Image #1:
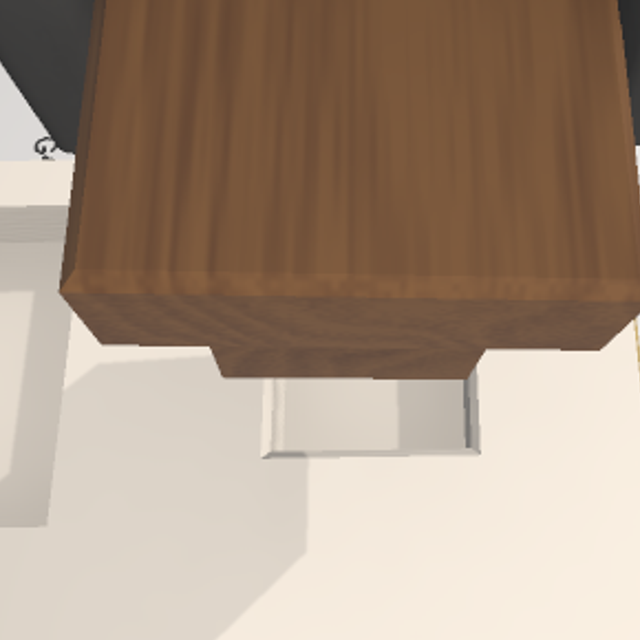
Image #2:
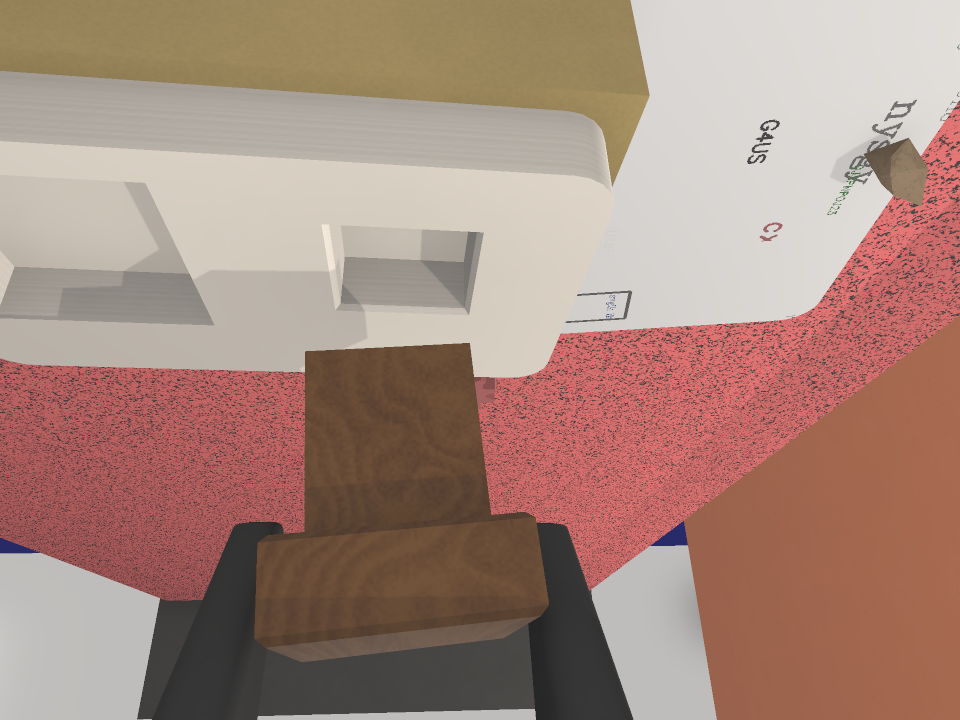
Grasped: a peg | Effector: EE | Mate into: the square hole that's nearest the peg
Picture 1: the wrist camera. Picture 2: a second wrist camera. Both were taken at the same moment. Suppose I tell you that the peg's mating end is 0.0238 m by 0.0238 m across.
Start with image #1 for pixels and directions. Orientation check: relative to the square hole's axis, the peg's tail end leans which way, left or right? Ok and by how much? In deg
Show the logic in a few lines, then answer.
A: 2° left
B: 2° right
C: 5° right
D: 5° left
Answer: Tip at (347, 265)
30 mm back along its center line: (359, 111)
If it were straight, that would be at (319, 109)
The difference has a component of 39.2 px right
At about 14.15 px/mm, that's 39.2 / 14.15 = 2.8 mm
Its tail end leans asin(2.8 / 30) = 5° that way, so its tip points left
Answer: C
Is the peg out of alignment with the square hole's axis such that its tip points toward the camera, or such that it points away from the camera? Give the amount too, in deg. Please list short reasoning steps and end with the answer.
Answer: If it were straight, the peg would be seen about 22° from end-on
It's seen about 21° from end-on
Its tail end leans 22 - 21 = 1° toward the camera, so its tip points away from the camera
Answer: Away, 1°
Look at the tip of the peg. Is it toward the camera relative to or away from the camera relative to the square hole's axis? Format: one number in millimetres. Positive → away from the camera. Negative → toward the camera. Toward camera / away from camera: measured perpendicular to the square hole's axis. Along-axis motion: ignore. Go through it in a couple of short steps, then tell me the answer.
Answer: Image #1: tip at (347, 265), square hole at (370, 350)
Image #2: tip at (389, 381), square hole at (403, 274)
Let g be the gap along the axis, d the offset away from image #1's camera, and s the offset to the right in image #1
s ≈ -1.0 mm
In image #1 it looks 9.0 mm out along the axis: 0.28 g + 0.96 d + 0.02 s = 9.0
In image #2 it looks 17.3 mm out along the axis: 0.82 g - 0.56 d - 0.1 s = 17.3
Solving: g = 22.8 mm, d = 2.7 mm
Answer: +2.7
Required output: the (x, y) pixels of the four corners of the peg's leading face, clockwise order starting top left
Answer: (234, 157), (458, 164), (466, 379), (222, 377)
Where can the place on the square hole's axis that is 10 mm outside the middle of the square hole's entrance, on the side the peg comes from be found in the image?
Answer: (366, 326)
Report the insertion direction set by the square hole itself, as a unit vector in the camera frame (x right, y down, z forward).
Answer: [0.00, 0.34, 0.94]
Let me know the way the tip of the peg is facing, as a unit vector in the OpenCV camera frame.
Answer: [-0.09, 0.34, 0.94]
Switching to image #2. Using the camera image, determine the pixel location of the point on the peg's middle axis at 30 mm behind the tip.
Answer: (401, 573)
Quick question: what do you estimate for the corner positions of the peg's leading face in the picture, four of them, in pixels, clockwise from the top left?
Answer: (304, 351), (469, 342), (457, 406), (322, 415)
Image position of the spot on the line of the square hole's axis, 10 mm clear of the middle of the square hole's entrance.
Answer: (401, 322)
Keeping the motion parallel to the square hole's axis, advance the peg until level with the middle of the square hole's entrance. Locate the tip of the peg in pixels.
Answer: (395, 266)
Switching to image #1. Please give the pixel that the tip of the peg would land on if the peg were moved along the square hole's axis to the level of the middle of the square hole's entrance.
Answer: (358, 331)
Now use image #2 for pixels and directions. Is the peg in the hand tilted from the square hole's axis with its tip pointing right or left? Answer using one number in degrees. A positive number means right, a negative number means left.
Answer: -5
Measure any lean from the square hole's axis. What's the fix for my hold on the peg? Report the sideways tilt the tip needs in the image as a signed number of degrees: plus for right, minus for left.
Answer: 5°
